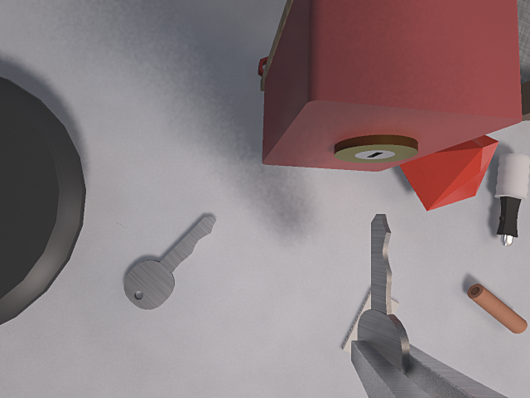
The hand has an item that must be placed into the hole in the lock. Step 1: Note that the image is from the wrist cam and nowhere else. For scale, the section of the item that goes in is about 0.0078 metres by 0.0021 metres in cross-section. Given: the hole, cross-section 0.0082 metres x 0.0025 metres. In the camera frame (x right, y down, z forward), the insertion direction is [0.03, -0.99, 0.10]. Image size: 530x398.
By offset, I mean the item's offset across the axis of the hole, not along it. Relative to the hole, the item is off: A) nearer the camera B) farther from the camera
A

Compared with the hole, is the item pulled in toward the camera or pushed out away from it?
Pulled in

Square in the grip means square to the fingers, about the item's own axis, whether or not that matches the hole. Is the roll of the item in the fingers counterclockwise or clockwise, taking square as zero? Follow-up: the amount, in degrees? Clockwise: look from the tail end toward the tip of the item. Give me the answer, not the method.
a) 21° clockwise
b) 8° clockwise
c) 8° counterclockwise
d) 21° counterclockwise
a
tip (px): x=380, y=214
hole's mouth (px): x=374, y=154
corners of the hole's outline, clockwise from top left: x=366, y=157, x=376, y=152, x=383, y=152, x=372, y=157
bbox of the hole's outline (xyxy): [366, 152, 383, 157]
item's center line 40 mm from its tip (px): x=381, y=335
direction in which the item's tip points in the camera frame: [0.03, -1.00, 0.09]

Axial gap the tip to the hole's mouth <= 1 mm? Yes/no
no
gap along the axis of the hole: 22 mm
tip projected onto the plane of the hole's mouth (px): x=380, y=151
